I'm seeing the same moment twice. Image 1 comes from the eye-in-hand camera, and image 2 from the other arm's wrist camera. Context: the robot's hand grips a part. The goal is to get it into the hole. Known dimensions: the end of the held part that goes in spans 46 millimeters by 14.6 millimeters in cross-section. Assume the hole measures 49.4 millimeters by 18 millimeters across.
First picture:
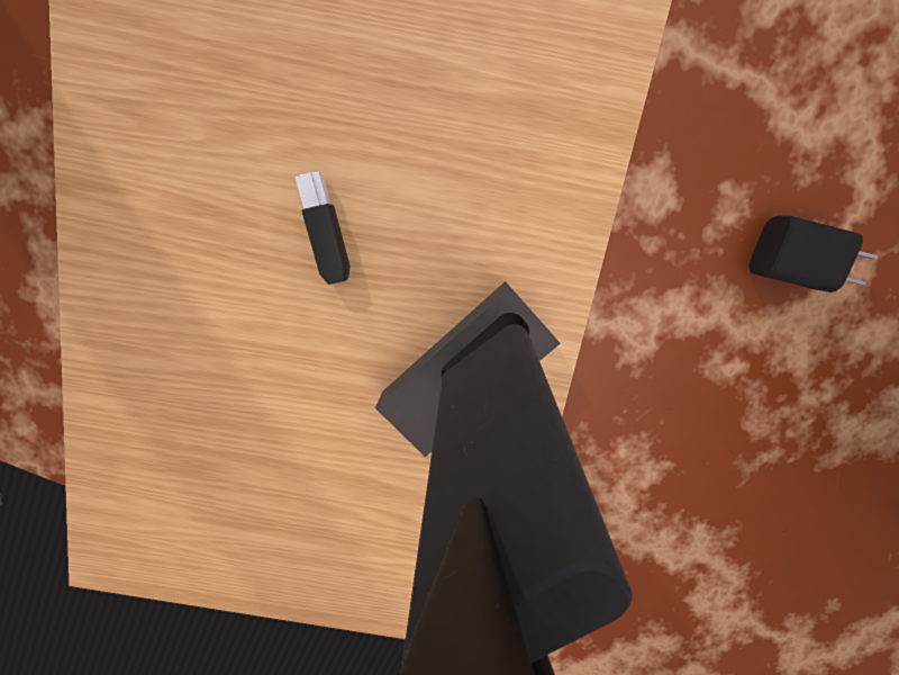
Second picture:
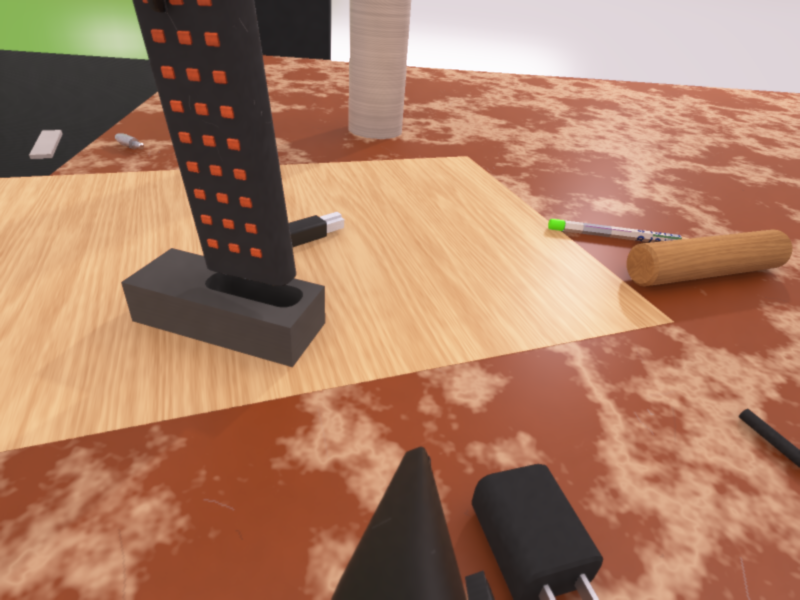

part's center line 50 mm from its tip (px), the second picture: (229, 171)
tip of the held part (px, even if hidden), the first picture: (485, 360)
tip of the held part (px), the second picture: (251, 271)
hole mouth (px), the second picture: (254, 288)
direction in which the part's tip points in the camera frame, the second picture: [0.01, 0.81, 0.59]
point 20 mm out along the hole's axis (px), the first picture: (487, 366)

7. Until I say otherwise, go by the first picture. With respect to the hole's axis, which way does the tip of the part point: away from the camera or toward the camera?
toward
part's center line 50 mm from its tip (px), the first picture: (490, 412)
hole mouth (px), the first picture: (484, 353)

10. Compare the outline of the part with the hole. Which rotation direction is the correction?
Counterclockwise

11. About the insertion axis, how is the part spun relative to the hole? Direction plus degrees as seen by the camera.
CW 4°
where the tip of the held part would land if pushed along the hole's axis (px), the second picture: (253, 288)
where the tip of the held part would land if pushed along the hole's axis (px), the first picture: (484, 354)

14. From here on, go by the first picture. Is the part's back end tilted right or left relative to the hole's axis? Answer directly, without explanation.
left

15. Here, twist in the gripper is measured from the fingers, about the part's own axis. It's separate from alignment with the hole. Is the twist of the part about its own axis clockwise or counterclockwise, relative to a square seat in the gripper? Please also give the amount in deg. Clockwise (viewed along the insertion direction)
counterclockwise, 15 degrees
